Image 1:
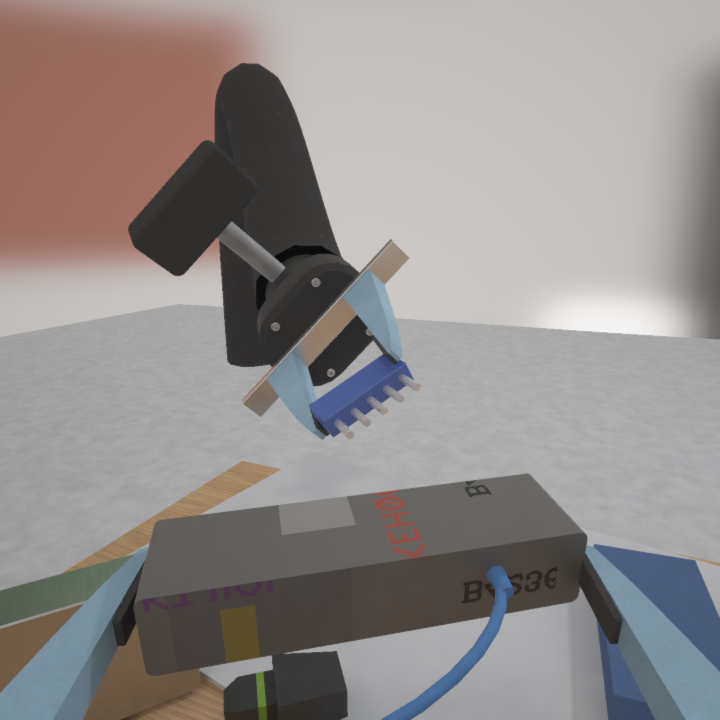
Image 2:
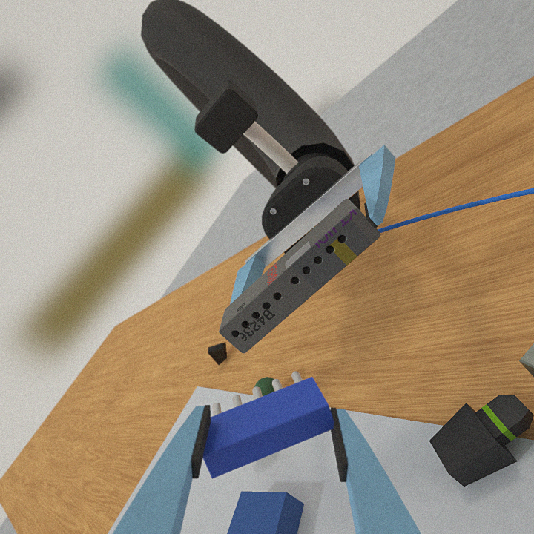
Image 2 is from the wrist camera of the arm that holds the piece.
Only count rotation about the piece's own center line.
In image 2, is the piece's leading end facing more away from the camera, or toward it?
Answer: away
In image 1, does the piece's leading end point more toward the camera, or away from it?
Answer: toward
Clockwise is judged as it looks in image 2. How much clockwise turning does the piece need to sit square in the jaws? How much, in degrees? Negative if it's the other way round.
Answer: 19
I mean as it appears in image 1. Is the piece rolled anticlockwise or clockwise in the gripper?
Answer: clockwise
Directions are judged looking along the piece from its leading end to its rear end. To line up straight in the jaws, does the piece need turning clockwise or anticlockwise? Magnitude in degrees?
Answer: 19° anticlockwise
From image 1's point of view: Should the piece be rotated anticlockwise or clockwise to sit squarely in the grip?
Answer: anticlockwise
